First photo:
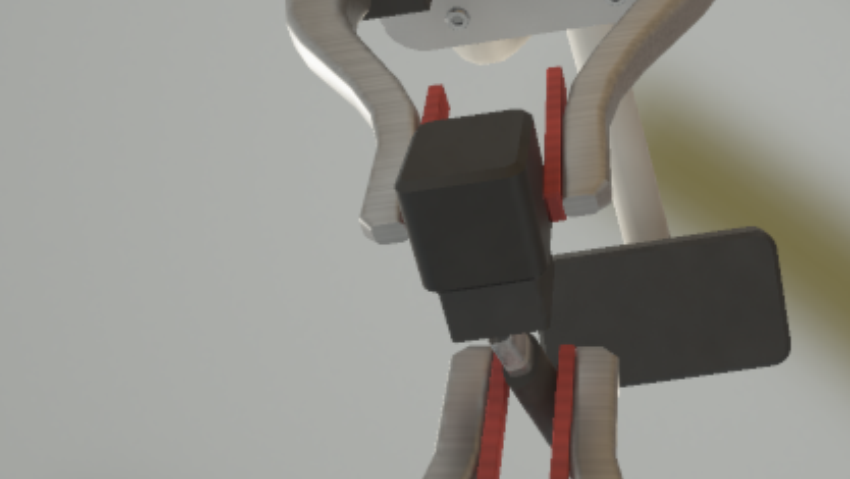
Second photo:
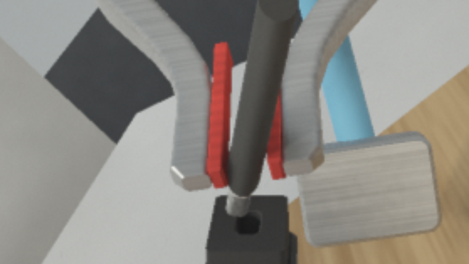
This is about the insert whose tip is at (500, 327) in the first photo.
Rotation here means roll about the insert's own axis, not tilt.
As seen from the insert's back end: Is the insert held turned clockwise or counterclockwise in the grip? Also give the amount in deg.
Clockwise, 4 degrees
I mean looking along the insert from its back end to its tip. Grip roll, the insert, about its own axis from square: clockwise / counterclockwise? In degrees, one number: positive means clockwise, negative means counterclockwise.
4
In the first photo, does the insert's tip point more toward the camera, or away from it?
Toward
